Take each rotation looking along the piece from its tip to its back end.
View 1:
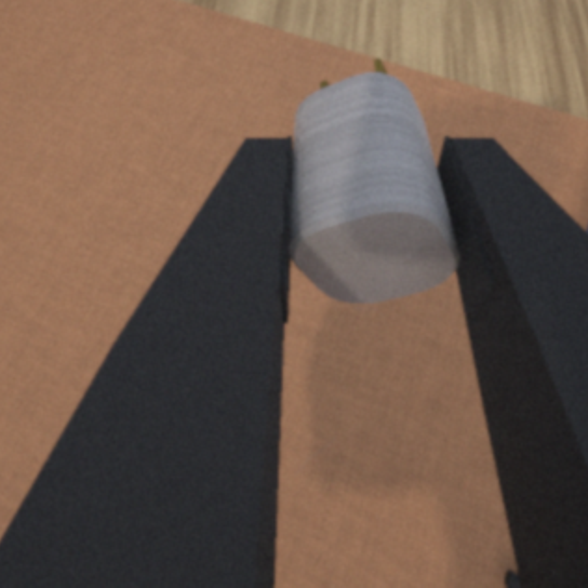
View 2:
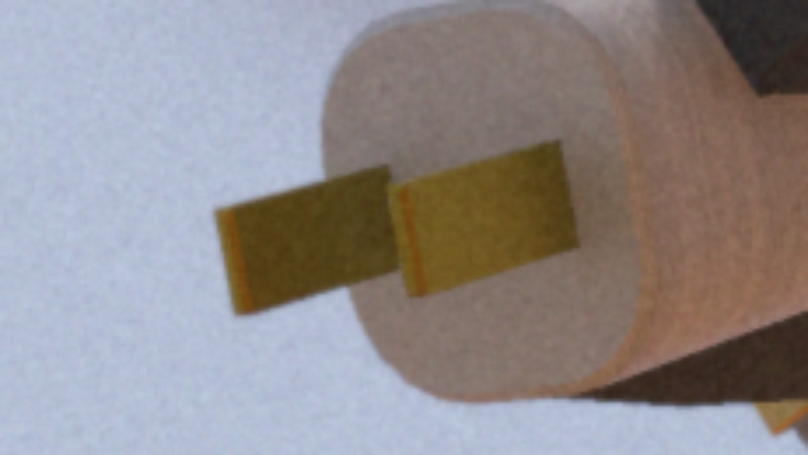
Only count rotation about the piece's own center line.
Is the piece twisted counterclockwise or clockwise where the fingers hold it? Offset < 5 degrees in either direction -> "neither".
clockwise
